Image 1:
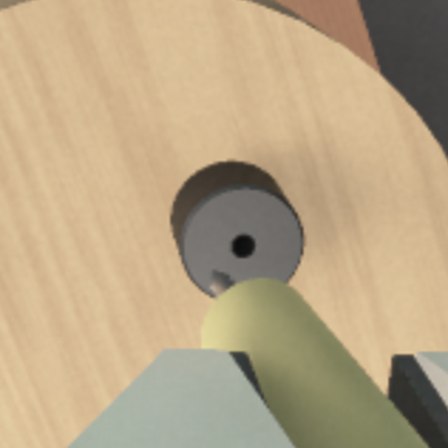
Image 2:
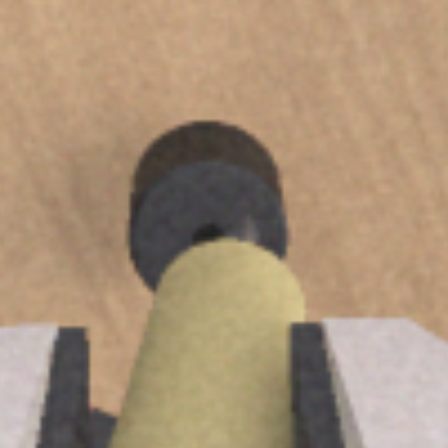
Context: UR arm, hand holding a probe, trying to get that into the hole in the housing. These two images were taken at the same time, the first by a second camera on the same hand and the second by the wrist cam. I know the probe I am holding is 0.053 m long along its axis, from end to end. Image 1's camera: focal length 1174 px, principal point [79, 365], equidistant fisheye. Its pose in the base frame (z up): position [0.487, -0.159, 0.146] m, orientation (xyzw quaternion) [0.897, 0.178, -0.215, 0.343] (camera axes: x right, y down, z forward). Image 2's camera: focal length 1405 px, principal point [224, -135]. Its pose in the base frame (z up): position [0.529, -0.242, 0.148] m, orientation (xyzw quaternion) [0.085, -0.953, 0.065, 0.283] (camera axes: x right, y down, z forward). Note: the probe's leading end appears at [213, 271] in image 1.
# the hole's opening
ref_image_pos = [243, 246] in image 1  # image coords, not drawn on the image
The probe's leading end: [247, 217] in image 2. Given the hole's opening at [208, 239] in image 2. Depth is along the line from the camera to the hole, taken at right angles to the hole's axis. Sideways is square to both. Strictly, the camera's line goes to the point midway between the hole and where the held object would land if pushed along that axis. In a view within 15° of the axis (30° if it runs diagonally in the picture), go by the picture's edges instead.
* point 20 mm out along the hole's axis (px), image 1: [277, 320]
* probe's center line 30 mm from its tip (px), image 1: [305, 401]
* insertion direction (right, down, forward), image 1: [-0.03, -0.42, 0.91]
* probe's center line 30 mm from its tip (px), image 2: [208, 424]
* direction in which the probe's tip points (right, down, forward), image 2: [0.10, -0.17, 0.98]
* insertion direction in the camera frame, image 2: [-0.03, -0.18, 0.98]
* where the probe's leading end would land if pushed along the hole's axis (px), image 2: [246, 211]
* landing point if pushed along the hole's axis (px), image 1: [211, 267]
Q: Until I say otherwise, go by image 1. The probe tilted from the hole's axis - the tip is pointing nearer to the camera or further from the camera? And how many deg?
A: nearer, 3 degrees
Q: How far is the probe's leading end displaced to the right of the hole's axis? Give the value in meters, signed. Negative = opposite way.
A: -0.004
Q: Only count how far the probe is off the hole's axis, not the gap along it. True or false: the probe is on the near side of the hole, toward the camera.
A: False
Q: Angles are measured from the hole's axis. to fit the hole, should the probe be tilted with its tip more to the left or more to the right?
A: right
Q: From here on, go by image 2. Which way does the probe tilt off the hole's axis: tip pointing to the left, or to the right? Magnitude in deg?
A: right, 7 degrees
